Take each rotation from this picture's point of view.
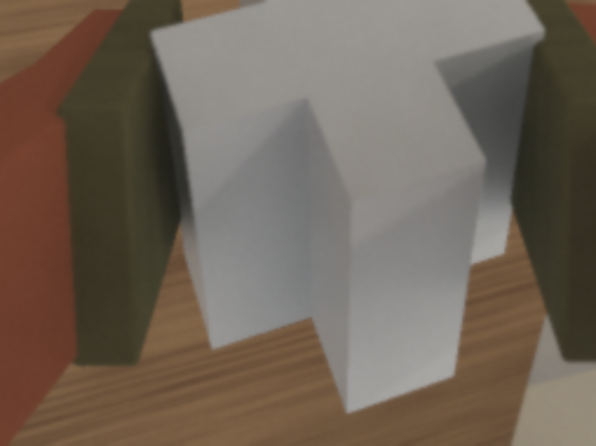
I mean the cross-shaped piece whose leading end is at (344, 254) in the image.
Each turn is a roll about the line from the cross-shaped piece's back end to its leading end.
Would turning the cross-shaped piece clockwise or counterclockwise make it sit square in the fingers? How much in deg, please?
Clockwise, 19 degrees
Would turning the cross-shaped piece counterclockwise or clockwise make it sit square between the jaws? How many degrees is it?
Clockwise, 19 degrees
